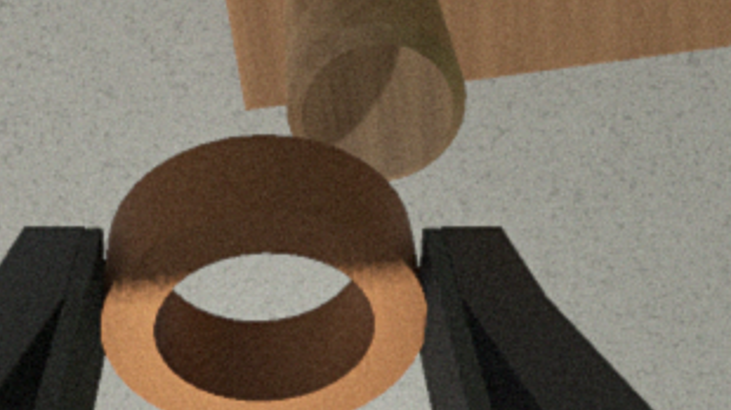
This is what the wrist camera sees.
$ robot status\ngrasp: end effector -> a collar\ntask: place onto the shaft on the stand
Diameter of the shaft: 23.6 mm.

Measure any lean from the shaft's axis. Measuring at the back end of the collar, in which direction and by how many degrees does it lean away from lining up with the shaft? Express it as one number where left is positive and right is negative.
-1.5°
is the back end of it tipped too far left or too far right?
right
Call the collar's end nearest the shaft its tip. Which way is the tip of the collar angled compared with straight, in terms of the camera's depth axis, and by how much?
Toward the camera, 10.1°
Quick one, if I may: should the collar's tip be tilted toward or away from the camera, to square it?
Away
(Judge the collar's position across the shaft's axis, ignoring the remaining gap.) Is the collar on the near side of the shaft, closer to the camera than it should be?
No
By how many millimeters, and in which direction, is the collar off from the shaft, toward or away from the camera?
7.3 mm away from the camera
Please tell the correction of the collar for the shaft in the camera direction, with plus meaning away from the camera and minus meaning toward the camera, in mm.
-7.3 mm
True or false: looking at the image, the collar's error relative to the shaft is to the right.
False
